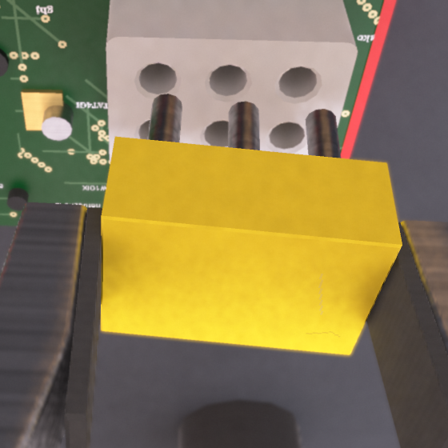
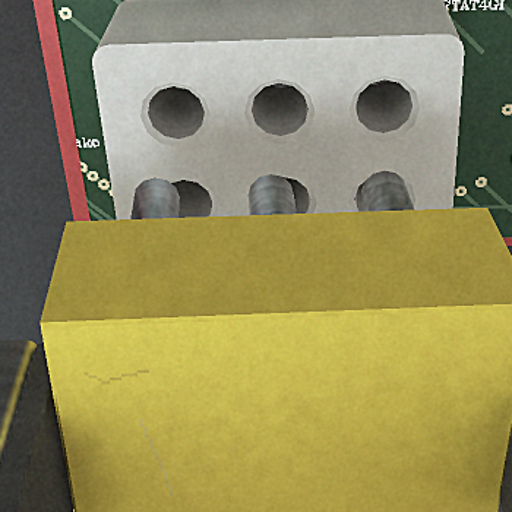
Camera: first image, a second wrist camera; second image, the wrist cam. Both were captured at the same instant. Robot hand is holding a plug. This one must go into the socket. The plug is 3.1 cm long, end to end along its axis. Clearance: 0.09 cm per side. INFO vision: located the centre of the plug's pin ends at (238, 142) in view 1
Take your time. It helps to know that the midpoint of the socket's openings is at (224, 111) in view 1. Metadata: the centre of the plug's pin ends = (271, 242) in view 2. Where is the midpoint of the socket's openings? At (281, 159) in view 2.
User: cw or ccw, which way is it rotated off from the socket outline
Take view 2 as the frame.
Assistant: cw

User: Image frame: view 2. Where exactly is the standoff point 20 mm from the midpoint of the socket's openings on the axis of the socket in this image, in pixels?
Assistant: (279, 249)

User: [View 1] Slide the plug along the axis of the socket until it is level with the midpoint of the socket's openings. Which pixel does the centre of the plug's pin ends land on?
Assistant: (233, 94)

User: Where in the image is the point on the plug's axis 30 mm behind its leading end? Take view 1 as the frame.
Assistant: (237, 289)

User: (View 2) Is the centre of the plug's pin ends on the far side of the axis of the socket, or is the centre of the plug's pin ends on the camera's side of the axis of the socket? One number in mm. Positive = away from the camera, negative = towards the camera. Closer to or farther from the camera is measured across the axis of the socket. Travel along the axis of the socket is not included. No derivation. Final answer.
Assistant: 3.8

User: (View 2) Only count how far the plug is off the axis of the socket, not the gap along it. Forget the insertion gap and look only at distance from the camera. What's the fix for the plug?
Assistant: Move it toward the camera.

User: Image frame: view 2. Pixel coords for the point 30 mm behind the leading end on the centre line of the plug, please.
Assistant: (290, 433)

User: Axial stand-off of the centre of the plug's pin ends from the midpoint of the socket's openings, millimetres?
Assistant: 12.5 mm

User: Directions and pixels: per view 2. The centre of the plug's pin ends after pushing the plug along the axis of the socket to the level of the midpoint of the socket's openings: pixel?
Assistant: (273, 187)

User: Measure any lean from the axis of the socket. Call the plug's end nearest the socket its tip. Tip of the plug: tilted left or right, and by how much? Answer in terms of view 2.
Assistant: Left by 4°

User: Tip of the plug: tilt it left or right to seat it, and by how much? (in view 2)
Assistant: Right by 4°

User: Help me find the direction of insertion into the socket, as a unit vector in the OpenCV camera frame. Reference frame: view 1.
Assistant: [0.00, -0.75, 0.66]

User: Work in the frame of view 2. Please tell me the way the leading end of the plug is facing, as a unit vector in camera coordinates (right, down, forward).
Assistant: [-0.07, -0.54, 0.84]

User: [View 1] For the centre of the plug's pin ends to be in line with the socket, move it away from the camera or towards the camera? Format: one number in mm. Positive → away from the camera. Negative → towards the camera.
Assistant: 3.5

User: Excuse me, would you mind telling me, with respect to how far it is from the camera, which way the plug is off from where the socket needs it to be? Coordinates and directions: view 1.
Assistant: Too near the camera
